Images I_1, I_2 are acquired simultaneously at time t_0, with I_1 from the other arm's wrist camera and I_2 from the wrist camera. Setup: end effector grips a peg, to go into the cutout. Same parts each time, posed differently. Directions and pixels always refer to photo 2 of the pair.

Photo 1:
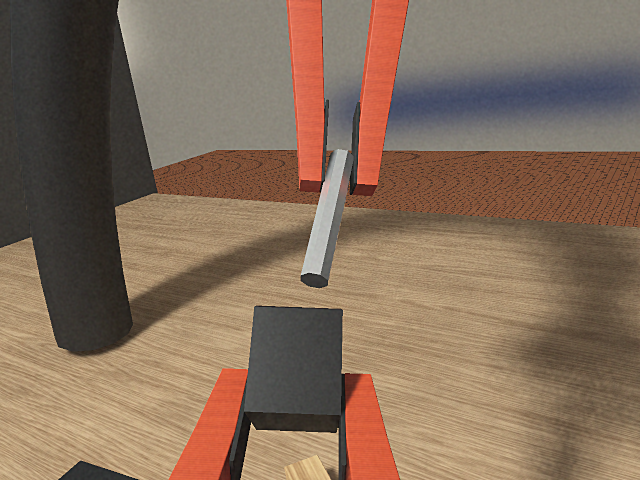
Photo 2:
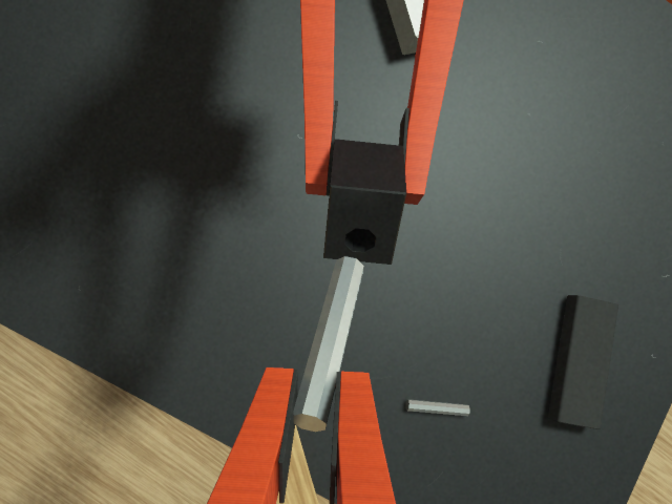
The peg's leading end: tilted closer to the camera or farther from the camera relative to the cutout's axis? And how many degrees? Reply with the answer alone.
Closer, 6°
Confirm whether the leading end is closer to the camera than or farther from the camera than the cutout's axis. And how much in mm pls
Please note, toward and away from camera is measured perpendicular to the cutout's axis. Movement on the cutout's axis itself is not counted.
Closer, 2.0 mm
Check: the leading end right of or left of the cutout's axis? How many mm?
Left, 2.5 mm
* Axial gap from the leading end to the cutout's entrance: 12.0 mm

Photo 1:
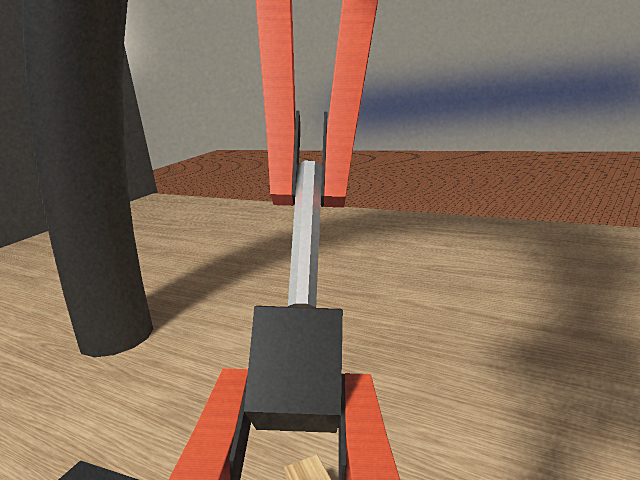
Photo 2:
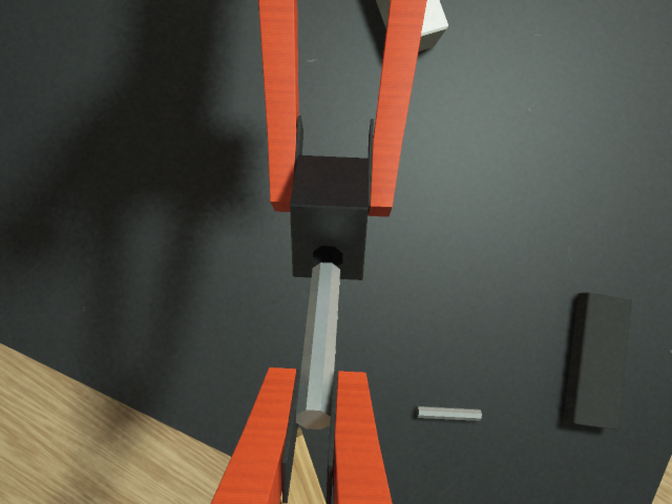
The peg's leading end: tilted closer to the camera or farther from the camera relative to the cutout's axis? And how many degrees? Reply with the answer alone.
0°
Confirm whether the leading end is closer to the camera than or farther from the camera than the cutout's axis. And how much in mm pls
0.0 mm
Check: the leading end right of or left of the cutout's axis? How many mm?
0.0 mm
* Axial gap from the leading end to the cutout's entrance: 5.4 mm

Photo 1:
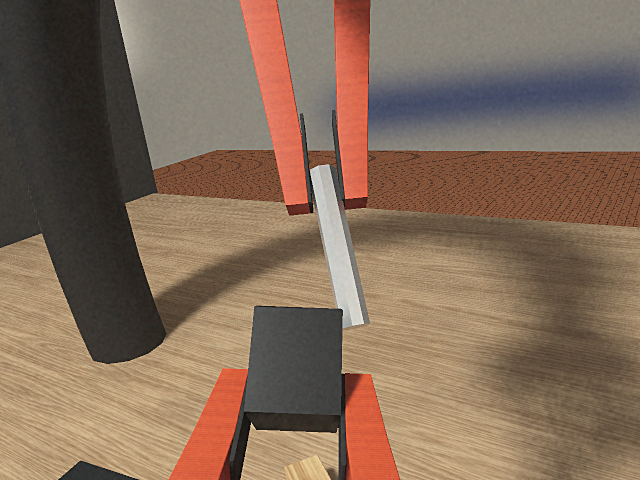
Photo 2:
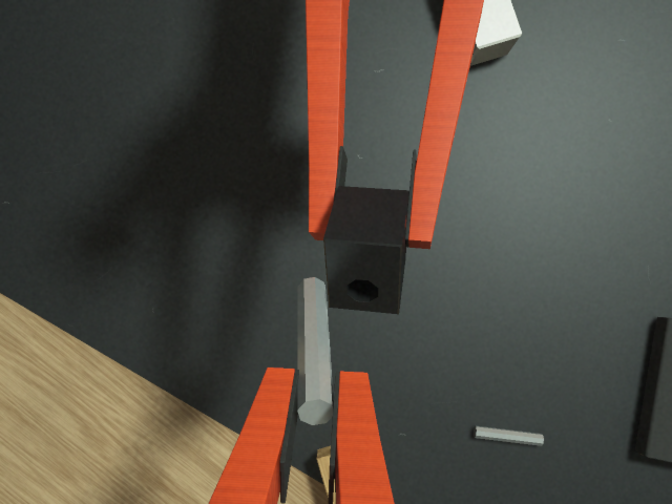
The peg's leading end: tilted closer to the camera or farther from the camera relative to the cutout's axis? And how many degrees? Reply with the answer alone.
Farther, 13°
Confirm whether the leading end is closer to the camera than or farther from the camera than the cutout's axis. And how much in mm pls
Farther, 2.1 mm
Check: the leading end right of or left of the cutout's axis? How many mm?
Left, 12.5 mm
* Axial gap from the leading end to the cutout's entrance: 1.2 mm

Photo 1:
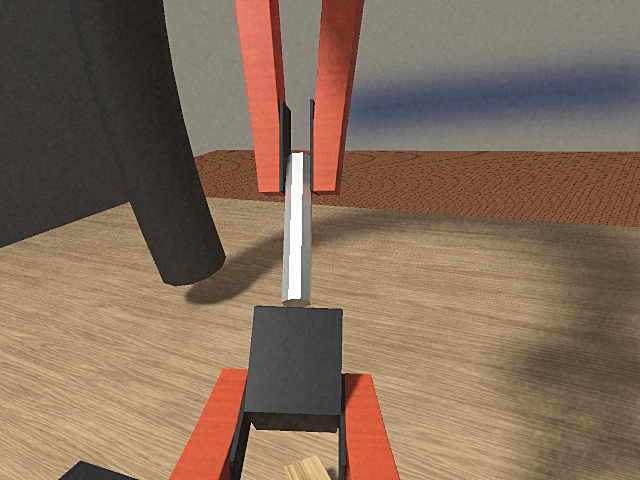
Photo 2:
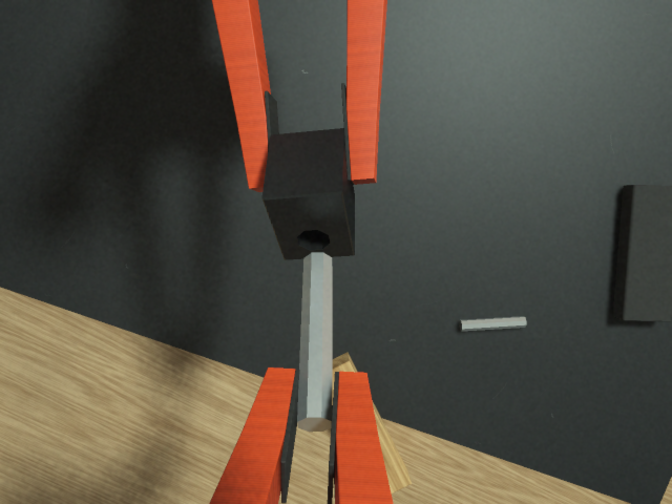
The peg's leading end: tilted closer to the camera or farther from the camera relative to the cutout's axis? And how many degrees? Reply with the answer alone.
Farther, 3°
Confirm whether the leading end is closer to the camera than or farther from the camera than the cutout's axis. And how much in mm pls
Closer, 0.4 mm
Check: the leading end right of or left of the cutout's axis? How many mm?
Right, 1.4 mm
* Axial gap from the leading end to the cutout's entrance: 6.6 mm

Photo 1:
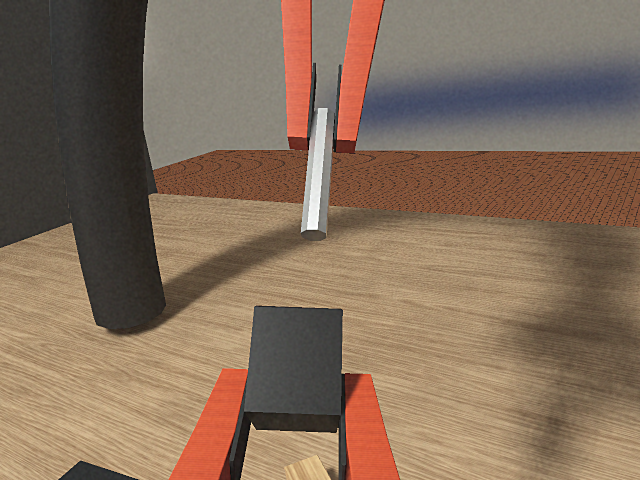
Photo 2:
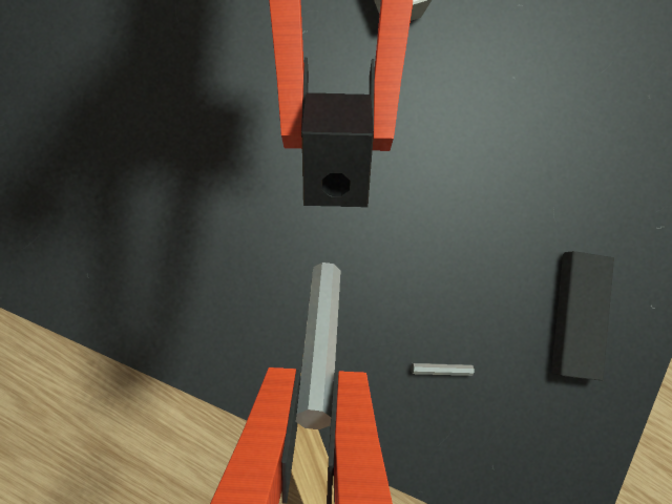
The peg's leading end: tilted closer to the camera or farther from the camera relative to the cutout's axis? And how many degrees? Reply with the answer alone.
Farther, 1°
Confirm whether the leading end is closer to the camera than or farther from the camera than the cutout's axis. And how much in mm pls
Farther, 5.8 mm
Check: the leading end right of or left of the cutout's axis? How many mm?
Left, 1.8 mm
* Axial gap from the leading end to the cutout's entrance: 28.3 mm
